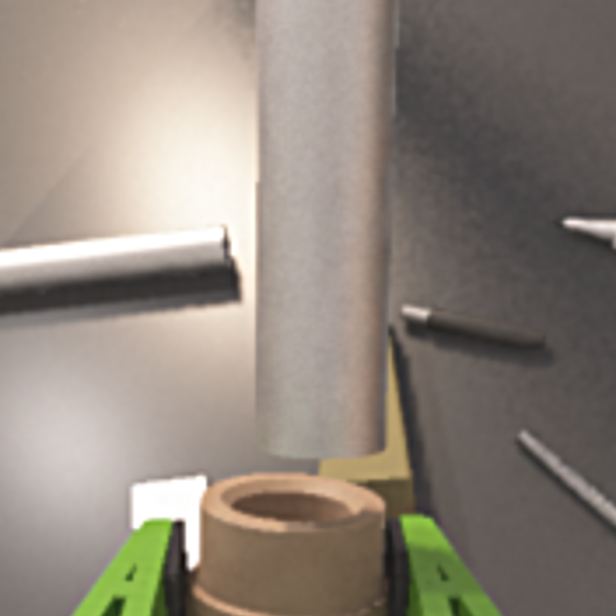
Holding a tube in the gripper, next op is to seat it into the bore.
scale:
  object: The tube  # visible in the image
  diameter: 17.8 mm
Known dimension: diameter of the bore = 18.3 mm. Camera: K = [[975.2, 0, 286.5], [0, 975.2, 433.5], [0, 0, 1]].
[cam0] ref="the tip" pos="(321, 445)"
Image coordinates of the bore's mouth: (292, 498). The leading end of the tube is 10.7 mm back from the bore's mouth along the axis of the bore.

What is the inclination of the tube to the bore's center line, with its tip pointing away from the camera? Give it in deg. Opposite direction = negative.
-2.8
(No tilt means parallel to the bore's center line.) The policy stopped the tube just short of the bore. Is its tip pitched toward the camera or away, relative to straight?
Its tip is pitched toward the camera.
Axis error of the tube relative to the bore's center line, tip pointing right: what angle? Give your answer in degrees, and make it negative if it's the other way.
2.4
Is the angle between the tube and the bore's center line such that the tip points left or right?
right
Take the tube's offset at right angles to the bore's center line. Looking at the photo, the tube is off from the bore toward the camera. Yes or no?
Yes
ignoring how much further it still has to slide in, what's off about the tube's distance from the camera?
it's too close
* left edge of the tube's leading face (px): (256, 445)
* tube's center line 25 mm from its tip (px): (323, 260)
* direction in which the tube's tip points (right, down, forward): [-0.01, 0.98, 0.18]
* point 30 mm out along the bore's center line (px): (302, 296)
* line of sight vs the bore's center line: 72.7 deg
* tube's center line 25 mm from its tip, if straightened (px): (331, 261)
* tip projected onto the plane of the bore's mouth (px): (316, 519)
